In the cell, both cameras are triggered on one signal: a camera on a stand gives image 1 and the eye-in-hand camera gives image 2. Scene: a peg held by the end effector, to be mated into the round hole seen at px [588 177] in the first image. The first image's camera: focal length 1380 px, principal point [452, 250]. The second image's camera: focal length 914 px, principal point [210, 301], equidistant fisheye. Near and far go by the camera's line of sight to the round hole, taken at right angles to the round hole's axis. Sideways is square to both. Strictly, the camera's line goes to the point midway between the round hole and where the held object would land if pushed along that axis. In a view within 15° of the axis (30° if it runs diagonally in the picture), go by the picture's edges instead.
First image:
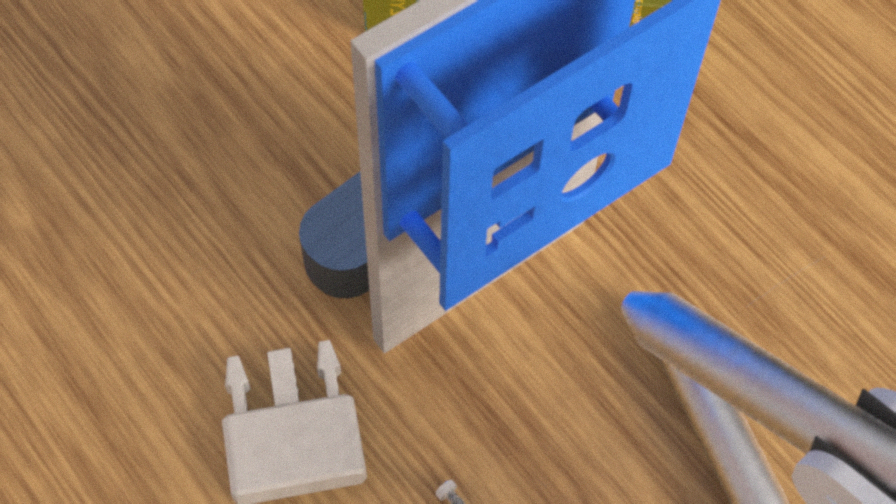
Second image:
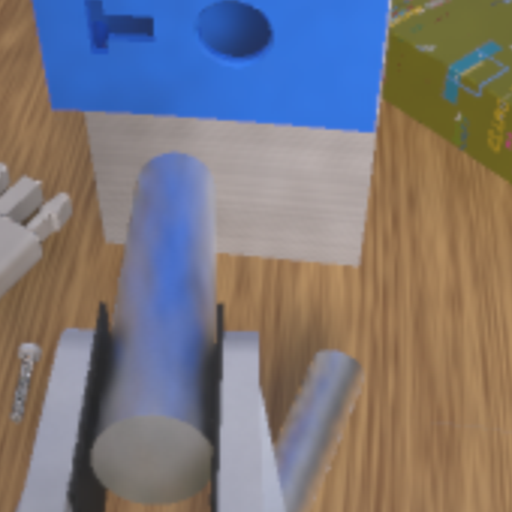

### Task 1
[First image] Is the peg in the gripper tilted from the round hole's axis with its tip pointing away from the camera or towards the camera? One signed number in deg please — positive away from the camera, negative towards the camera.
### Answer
13
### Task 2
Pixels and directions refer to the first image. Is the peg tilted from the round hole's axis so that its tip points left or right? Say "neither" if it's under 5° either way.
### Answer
Left
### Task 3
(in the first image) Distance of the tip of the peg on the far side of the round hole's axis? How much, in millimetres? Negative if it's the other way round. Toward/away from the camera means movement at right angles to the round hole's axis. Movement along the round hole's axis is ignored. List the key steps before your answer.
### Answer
The first image: tip at [629, 302], round hole at [588, 177]
The second image: tip at [176, 168], round hole at [233, 34]
Let g be the gap along the axis, d the offset away from the first image's camera, and s the offset to the right in the first image
s ≈ -11.3 mm
In the first image it looks 26.7 mm out along the axis: 0.94 g + 0.34 d + 0.01 s = 26.7
In the second image it looks -4.1 mm across the axis (right is positive): 0.58 d + 0.81 s = -4.1
Solving: g = 25.4 mm, d = 8.7 mm
Answer: 8.7
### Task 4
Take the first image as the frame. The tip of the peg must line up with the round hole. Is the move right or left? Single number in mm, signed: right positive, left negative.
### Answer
11.3
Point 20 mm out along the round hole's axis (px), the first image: [646, 242]
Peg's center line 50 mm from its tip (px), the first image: [817, 421]
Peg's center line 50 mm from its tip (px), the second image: [163, 329]
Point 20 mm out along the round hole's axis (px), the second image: [217, 98]
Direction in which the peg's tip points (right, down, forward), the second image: [0.00, -0.55, 0.84]
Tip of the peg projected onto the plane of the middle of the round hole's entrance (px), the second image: [199, 84]
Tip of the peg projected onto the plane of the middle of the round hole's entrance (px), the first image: [559, 221]
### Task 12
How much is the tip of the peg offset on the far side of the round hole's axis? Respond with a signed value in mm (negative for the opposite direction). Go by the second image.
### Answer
13.8
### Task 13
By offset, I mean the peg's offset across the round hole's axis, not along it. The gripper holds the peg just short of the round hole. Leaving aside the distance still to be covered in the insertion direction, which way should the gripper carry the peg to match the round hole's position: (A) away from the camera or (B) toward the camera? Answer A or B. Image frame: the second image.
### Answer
B
